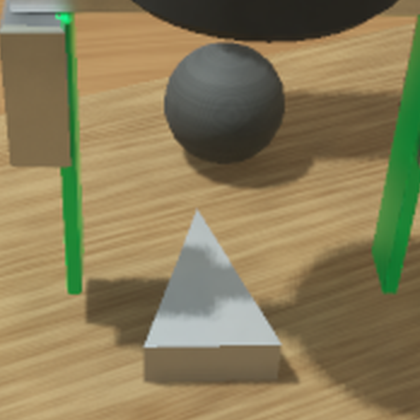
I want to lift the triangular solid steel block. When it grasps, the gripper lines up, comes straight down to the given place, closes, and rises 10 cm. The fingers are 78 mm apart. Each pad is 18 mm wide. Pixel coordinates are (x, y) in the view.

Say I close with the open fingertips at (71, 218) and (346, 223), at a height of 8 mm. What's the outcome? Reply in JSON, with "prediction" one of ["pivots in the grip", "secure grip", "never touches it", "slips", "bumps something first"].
{"prediction": "secure grip"}
